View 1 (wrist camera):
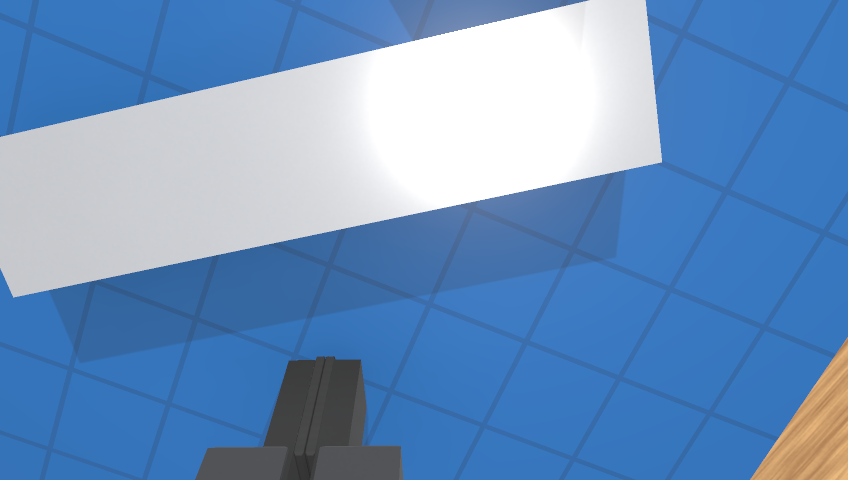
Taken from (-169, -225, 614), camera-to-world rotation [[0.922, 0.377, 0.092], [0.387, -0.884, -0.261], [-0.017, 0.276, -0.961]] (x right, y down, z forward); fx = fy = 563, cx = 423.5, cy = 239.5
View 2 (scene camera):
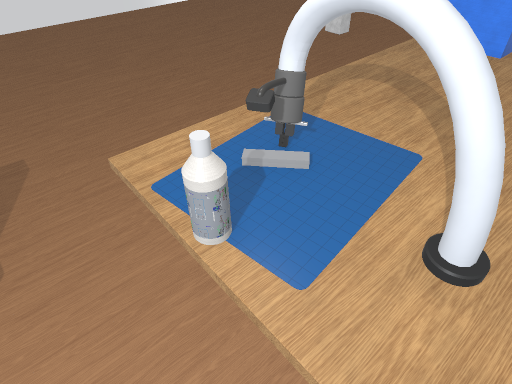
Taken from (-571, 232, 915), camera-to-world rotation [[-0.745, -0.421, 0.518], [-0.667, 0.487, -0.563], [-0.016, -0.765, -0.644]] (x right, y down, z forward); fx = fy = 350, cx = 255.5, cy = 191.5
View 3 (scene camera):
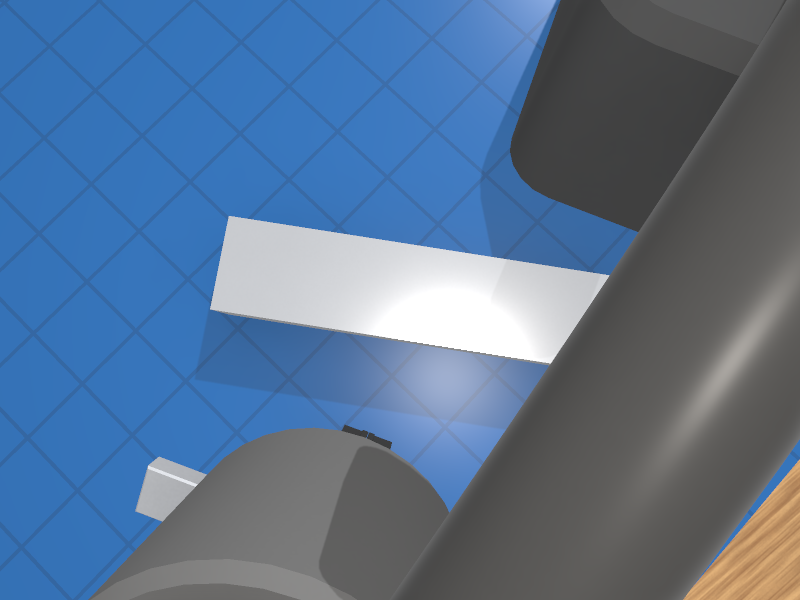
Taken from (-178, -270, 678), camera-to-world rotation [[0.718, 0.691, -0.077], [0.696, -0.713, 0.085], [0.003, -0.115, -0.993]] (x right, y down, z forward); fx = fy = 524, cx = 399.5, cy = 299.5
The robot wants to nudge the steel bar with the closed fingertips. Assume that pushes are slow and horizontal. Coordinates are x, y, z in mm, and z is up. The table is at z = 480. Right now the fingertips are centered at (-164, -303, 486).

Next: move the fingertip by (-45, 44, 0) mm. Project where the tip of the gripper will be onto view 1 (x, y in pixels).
(209, 150)

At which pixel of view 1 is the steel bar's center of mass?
(312, 149)

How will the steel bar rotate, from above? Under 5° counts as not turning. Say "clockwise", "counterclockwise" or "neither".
clockwise

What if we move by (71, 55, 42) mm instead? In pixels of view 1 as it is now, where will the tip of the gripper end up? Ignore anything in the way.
(786, 387)

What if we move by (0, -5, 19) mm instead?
(306, 443)
